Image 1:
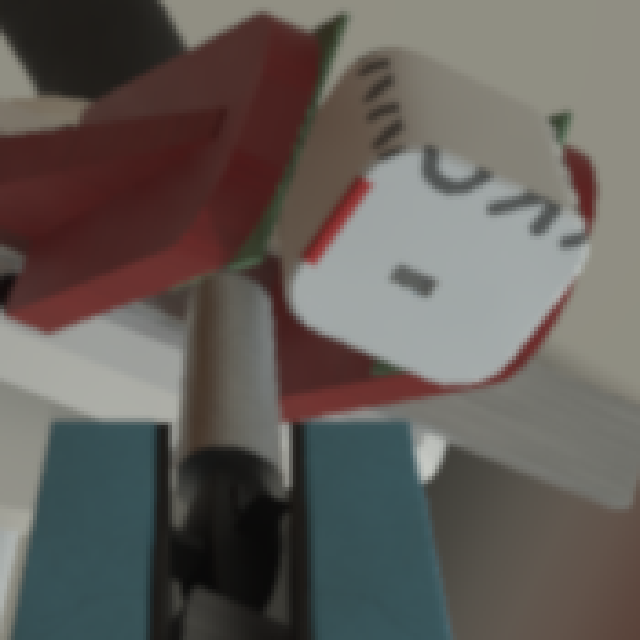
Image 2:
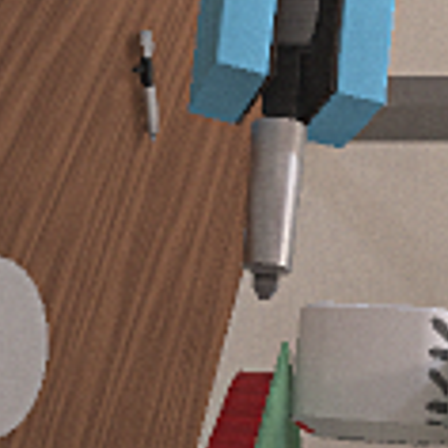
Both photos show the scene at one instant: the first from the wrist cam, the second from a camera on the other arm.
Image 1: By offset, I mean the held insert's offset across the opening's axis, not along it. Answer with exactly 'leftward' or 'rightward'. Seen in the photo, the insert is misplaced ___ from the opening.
leftward
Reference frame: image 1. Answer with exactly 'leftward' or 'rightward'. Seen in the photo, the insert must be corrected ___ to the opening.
rightward
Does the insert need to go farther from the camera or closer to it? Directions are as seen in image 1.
Farther from the camera, by 3.6 mm.
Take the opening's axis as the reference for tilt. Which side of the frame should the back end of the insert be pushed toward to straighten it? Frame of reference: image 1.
Right
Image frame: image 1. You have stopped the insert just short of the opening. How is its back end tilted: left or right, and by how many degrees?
Left, 3°
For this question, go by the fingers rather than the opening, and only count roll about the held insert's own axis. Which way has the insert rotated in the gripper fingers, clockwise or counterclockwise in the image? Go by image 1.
Clockwise
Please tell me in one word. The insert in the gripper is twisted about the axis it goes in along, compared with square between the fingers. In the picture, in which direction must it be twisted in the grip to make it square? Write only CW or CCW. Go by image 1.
CCW
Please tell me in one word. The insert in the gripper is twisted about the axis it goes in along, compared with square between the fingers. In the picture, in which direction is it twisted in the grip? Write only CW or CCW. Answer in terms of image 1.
CW
